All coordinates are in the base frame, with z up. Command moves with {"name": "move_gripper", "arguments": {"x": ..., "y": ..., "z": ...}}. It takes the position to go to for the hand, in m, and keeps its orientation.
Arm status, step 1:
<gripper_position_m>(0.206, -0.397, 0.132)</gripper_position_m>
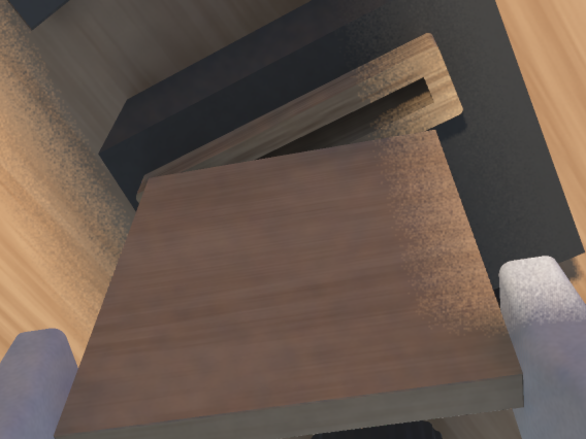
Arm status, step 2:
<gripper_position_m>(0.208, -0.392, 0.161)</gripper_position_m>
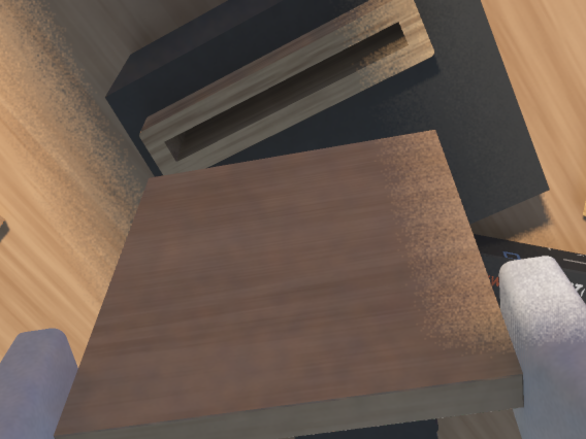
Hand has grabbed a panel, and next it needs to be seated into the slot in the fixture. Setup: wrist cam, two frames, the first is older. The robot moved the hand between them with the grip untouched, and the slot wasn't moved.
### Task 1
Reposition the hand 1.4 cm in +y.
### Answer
{"name": "move_gripper", "arguments": {"x": 0.208, "y": -0.378, "z": 0.161}}
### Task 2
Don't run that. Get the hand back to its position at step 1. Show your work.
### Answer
Now at (0.208, -0.392, 0.161)
Move by (-0.002, -0.005, -0.029)
x: 0.208 - 0.002 = 0.206
y: -0.392 - 0.005 = -0.397
z: 0.161 - 0.029 = 0.132
Answer: {"name": "move_gripper", "arguments": {"x": 0.206, "y": -0.397, "z": 0.132}}
